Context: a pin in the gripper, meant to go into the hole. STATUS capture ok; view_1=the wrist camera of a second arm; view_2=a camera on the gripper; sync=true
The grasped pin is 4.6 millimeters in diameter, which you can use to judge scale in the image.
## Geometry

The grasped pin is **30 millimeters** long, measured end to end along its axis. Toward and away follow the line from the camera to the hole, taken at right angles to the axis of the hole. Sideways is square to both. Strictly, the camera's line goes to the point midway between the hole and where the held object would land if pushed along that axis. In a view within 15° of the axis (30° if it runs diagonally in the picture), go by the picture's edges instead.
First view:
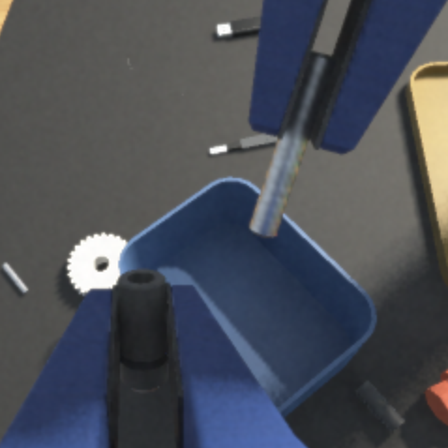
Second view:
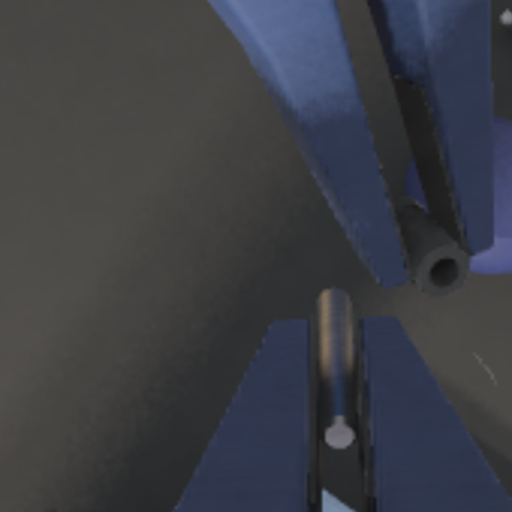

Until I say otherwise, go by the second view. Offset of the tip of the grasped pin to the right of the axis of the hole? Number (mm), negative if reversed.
-16.4

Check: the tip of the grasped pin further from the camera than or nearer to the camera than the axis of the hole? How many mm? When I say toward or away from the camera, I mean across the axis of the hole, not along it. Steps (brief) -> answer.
The second view: tip at (333, 299), hole at (444, 272)
The first view: tip at (261, 233), hole at (141, 277)
Let g be the gap along the axis, d the offset away from the second view's camera, and s the offset to the right in the second view
s ≈ -16.4 mm
In the second view it looks -7.3 mm out along the axis: 0.61 g + 0.79 d + 0.07 s = -7.3
In the first view it looks 6.7 mm out along the axis: 0.92 g + 0.37 d - 0.12 s = 6.7
Solving: g = 12.0 mm, d = -17.1 mm
So: 17.1 mm nearer

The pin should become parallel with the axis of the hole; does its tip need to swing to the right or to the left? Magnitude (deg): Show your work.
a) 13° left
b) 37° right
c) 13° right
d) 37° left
Tip at (333, 299)
30 mm back along its center line: (339, 435)
If it were straight, that would be at (408, 428)
The difference has a component of 59.0 px to the left
At about 8.74 px/mm, that's 59.0 / 8.74 = 6.8 mm
Its rear end leans asin(6.8 / 30) = 13° that way, so its tip points to the right
So: a
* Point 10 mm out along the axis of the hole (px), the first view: (139, 229)
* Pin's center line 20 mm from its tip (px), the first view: (300, 119)
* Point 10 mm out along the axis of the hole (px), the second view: (469, 302)
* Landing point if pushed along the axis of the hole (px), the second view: (312, 262)
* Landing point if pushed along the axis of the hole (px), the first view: (259, 298)
